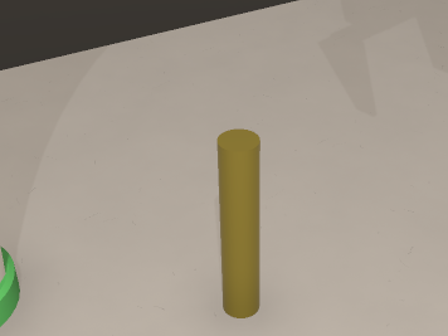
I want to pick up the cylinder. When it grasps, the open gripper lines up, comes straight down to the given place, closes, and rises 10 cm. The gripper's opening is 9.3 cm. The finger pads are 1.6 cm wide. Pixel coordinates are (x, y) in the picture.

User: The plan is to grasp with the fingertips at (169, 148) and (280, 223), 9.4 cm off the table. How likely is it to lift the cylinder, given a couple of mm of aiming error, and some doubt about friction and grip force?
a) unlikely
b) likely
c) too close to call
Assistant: c
